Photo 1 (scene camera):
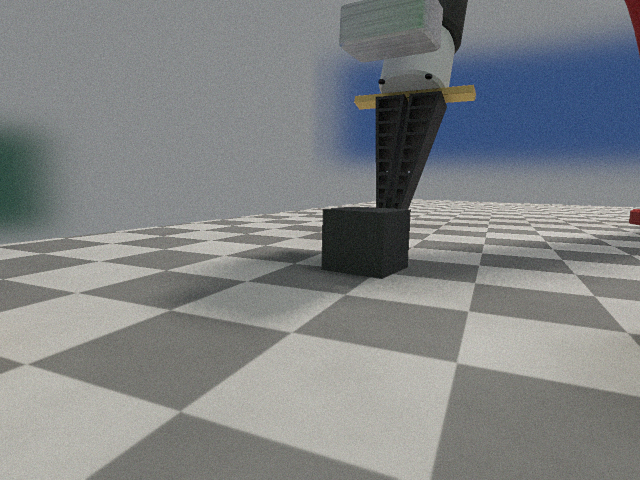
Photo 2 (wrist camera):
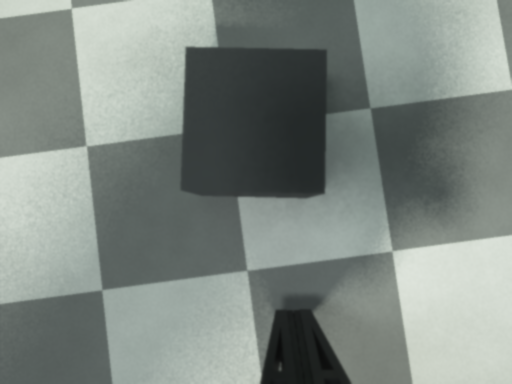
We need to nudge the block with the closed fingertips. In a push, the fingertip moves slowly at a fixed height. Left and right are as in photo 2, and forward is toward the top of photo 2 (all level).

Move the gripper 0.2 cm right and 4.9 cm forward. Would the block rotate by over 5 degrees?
Yes.
